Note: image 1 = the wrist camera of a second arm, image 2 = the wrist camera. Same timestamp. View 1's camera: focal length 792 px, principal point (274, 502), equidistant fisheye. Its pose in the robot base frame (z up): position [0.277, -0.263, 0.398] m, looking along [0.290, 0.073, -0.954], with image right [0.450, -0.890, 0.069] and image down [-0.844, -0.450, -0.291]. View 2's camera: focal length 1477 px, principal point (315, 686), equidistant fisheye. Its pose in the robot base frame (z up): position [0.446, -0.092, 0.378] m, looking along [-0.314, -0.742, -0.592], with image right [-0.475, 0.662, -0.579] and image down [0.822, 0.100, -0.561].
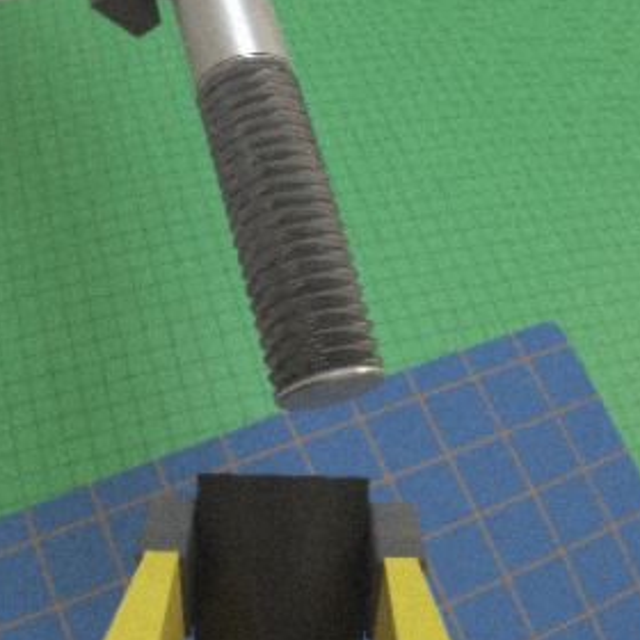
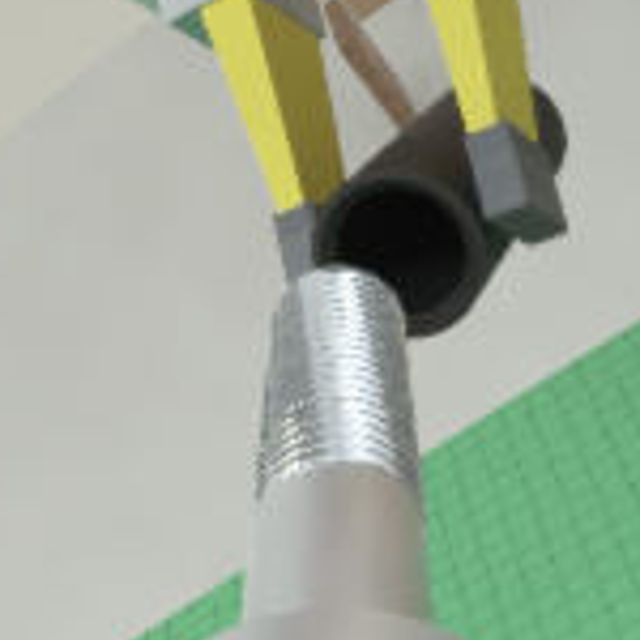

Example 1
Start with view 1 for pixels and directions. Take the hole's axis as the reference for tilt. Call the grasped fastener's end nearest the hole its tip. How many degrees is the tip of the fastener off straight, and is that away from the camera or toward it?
7°, toward the camera
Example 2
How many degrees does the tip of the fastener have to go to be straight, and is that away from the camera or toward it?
7°, away from the camera
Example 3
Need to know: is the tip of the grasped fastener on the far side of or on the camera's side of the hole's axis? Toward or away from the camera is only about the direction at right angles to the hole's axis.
Far side
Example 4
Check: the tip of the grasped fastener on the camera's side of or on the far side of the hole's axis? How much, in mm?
4.1 mm to the far side
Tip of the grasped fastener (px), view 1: (332, 393)
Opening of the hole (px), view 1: (283, 475)
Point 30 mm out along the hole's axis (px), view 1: (287, 291)
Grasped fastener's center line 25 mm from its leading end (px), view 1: (295, 259)
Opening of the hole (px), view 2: (397, 256)
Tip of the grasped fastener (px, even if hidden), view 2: (338, 326)
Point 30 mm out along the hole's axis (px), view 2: (339, 324)
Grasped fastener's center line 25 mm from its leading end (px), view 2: (338, 395)
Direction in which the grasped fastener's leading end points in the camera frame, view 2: [0.01, -0.58, 0.81]
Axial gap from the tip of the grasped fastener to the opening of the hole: 13.8 mm
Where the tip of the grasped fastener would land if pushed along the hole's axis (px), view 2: (364, 295)
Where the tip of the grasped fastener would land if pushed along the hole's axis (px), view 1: (330, 476)
